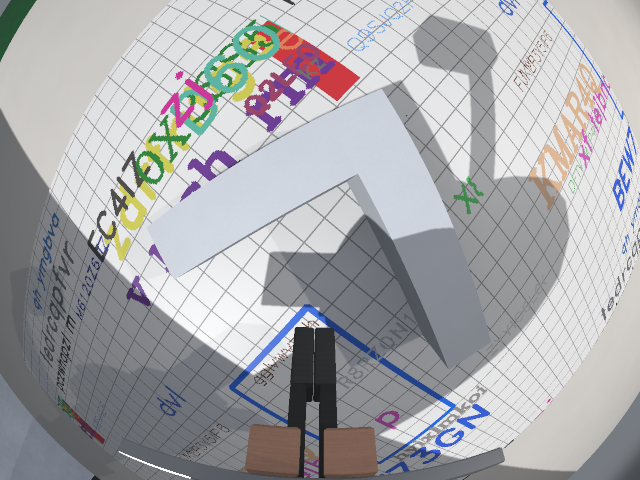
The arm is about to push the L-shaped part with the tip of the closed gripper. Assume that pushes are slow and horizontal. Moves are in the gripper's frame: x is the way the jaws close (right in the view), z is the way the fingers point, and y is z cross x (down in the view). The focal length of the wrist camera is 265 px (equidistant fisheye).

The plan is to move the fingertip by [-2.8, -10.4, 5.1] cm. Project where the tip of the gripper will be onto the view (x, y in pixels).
[254, 67]

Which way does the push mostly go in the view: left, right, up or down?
up

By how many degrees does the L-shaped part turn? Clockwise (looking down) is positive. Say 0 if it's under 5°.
36
